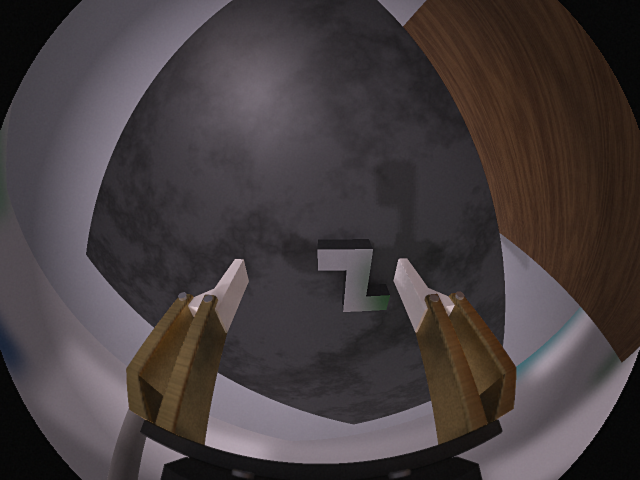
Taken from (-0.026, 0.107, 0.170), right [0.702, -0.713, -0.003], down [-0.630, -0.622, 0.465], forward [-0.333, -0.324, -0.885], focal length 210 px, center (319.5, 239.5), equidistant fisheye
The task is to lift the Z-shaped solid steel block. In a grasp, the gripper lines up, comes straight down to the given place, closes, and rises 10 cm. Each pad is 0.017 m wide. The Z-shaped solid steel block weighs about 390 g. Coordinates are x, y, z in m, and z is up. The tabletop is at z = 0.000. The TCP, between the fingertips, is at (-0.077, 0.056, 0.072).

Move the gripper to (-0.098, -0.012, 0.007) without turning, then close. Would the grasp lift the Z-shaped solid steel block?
Yes.

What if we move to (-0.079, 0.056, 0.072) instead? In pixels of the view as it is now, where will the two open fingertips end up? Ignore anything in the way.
(244, 272) and (393, 272)

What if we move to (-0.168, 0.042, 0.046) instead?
(218, 314) and (310, 321)

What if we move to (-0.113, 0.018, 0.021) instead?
(274, 284) and (371, 283)

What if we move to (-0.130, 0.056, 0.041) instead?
(225, 283) and (331, 286)

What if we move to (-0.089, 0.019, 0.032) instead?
(288, 276) and (394, 275)

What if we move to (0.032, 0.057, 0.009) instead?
(363, 131) and (462, 145)

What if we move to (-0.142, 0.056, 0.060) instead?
(211, 305) and (320, 311)

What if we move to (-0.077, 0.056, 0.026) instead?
(263, 236) and (378, 236)
